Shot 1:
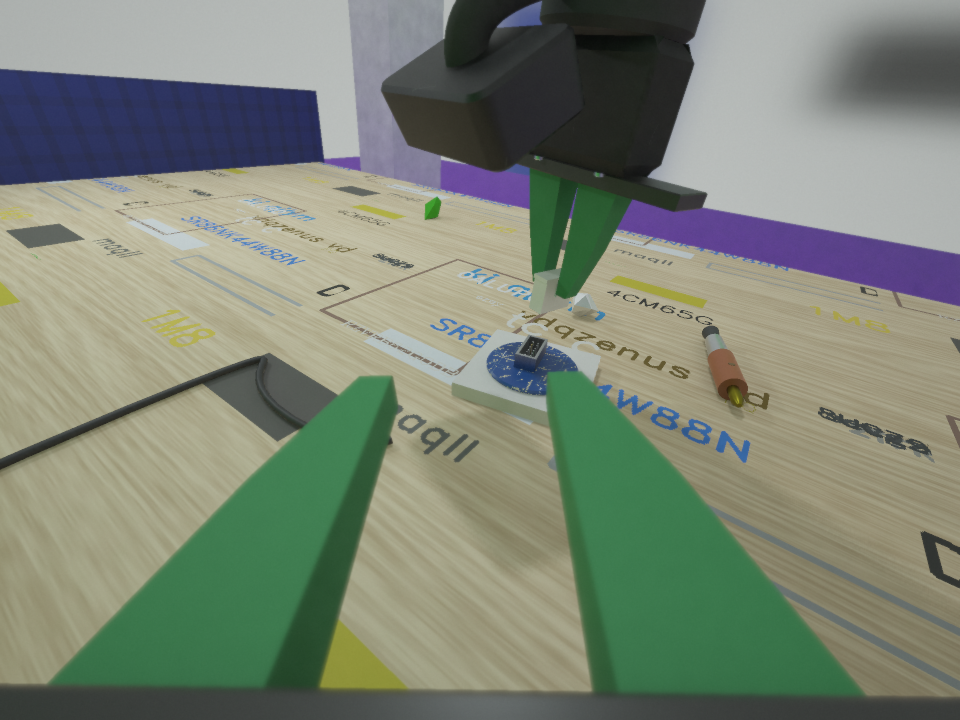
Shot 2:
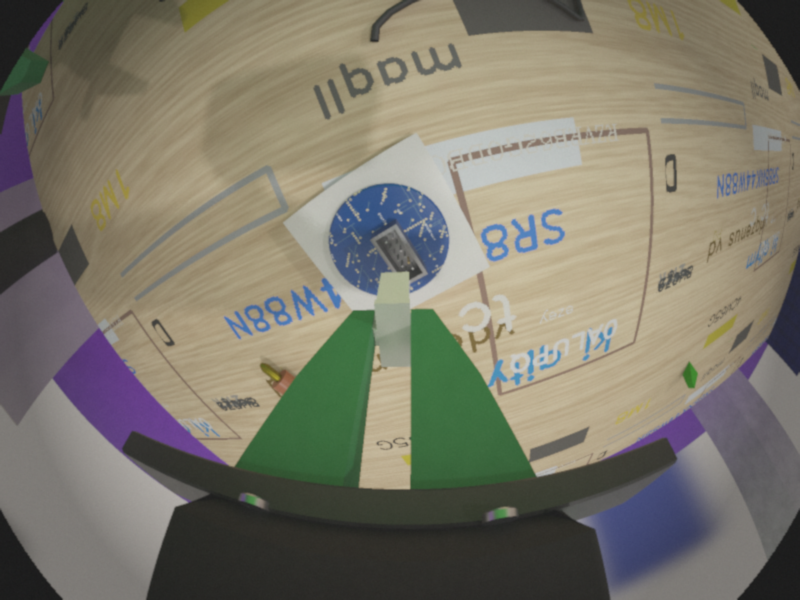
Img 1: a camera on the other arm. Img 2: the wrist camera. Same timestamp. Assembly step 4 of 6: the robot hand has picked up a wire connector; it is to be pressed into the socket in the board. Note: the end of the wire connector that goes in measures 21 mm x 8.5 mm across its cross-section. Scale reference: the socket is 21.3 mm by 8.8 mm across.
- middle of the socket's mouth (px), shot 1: (532, 346)
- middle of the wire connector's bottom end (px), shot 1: (548, 307)
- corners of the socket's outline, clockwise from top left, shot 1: (530, 336), (545, 339), (534, 357), (518, 353)
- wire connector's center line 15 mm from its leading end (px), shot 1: (554, 280)
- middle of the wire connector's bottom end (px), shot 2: (396, 300)
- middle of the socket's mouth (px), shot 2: (399, 257)
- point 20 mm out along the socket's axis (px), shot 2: (400, 280)
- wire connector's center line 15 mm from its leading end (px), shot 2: (394, 329)
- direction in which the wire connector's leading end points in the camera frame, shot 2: [0.03, -0.53, 0.85]
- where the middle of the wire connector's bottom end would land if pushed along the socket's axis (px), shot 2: (396, 271)
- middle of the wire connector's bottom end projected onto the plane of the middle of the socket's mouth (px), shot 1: (541, 344)

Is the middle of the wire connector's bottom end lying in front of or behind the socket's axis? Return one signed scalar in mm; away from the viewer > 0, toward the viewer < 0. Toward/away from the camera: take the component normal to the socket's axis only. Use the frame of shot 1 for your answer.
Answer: 3.6

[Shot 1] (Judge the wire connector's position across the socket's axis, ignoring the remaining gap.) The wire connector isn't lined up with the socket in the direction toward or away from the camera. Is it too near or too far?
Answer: Too far

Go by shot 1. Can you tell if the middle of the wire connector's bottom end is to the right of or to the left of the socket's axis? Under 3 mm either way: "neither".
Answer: right

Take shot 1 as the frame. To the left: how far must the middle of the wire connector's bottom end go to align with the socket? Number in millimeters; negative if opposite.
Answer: 5.1

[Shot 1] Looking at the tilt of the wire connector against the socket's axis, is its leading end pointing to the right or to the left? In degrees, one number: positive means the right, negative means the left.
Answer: -3

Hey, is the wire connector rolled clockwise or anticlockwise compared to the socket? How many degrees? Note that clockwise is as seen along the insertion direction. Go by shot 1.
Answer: clockwise, 29°

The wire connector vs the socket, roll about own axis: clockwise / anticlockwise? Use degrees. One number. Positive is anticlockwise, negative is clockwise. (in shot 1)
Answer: -29
